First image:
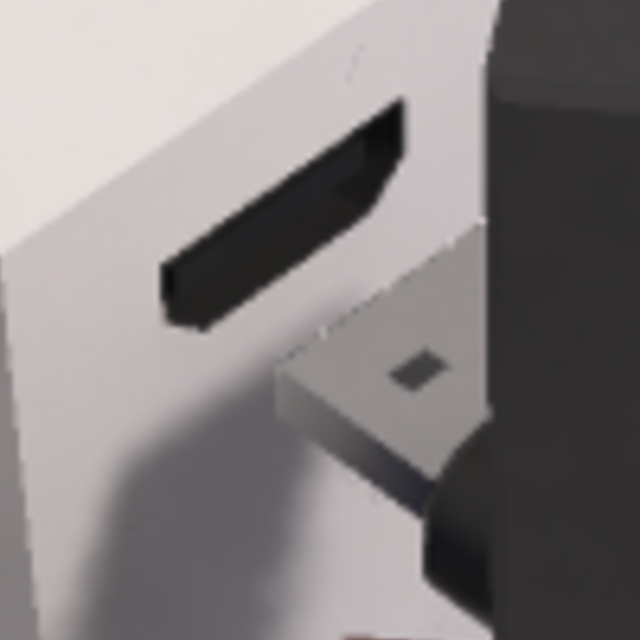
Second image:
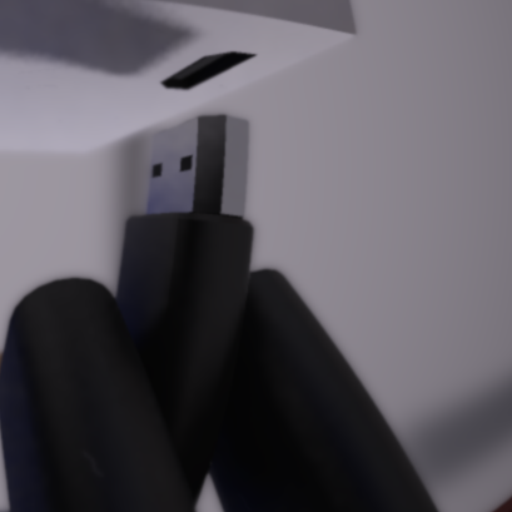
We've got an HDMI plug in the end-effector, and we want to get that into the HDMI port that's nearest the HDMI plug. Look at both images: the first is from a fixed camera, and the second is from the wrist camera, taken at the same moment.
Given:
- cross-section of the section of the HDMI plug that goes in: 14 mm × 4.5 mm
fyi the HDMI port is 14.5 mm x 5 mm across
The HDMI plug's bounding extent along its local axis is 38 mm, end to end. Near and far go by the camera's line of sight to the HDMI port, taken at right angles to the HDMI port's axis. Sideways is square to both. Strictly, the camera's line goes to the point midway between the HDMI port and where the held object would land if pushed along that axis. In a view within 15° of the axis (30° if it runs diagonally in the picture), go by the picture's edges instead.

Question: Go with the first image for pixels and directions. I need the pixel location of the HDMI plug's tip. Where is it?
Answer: [390, 317]

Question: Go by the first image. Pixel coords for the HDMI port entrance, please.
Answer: [286, 225]

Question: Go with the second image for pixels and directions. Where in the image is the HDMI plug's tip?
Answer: [192, 127]

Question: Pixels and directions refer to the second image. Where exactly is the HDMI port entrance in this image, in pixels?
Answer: [200, 72]

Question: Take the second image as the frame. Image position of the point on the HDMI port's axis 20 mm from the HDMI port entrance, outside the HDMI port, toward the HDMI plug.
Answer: [206, 270]

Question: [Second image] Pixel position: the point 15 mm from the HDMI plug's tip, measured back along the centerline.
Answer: [178, 280]

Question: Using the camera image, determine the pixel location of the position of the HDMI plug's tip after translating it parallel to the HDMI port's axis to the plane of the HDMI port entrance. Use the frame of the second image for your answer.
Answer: [188, 70]

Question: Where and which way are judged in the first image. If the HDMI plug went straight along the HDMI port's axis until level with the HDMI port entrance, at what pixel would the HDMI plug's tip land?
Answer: [286, 256]

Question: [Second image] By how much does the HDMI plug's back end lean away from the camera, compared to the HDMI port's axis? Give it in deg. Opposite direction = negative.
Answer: -4

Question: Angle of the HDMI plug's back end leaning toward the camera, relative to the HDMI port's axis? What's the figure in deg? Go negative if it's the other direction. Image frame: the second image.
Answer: 4

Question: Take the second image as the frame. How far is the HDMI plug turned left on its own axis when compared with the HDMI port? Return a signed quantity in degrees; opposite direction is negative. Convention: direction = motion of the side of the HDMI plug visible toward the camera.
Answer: -1

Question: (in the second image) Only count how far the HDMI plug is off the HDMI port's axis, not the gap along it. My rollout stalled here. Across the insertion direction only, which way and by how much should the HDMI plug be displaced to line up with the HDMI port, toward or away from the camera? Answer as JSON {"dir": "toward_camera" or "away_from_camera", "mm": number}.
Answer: {"dir": "away_from_camera", "mm": 0.9}

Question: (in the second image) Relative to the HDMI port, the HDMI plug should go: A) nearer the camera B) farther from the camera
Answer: B
